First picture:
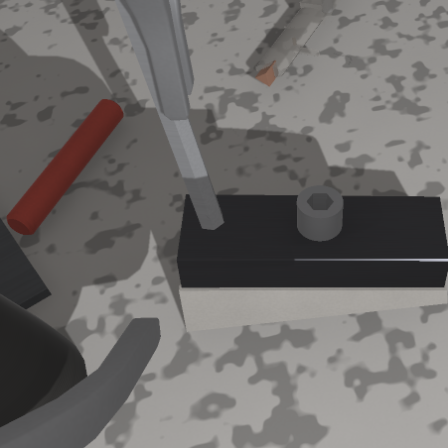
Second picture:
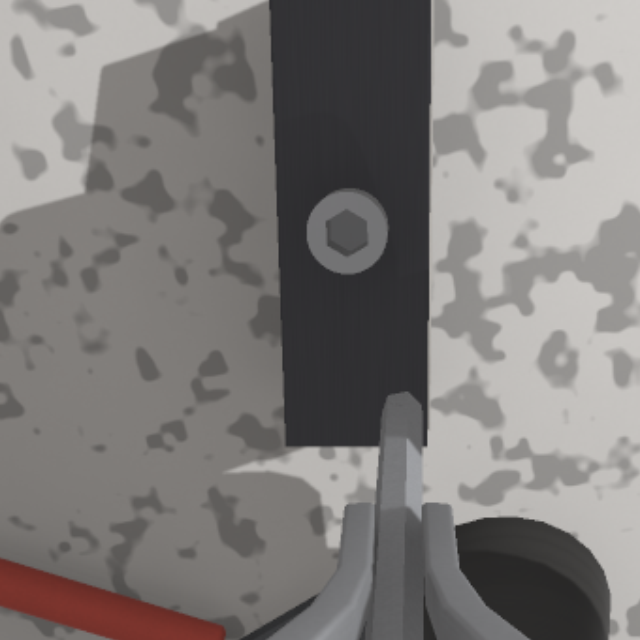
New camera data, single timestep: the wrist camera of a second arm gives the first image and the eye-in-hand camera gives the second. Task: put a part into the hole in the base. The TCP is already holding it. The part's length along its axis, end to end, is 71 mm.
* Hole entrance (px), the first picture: (320, 201)
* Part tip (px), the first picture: (212, 222)
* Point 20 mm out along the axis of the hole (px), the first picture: (321, 143)
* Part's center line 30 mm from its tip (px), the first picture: (179, 130)
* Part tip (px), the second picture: (402, 408)
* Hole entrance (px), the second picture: (346, 233)
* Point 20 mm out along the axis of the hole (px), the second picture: (338, 248)
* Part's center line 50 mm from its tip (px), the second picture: (395, 594)
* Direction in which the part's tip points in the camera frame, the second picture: [0.02, -0.45, 0.89]
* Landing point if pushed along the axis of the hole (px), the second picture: (402, 407)
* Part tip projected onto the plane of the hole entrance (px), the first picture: (212, 223)
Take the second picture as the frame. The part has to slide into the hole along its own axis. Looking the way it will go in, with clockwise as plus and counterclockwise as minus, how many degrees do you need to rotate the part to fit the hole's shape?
-17°
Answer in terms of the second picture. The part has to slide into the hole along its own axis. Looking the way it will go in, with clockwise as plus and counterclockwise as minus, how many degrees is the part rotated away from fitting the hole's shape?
+17°
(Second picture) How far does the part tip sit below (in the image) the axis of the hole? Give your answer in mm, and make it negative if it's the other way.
27.2
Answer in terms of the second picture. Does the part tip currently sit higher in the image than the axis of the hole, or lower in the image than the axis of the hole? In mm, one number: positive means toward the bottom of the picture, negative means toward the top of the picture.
27.2
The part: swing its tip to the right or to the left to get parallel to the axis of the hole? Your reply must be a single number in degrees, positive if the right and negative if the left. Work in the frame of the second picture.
-1
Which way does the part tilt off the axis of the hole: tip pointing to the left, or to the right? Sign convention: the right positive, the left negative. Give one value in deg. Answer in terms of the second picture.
1
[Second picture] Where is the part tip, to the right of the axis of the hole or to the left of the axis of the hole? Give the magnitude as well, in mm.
Right, 8.4 mm
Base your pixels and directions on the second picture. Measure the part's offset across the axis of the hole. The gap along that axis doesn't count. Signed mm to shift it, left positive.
8.4 mm
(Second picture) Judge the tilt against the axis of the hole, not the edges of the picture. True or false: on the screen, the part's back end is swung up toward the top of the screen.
False
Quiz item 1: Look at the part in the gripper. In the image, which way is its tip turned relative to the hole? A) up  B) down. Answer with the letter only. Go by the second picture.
A
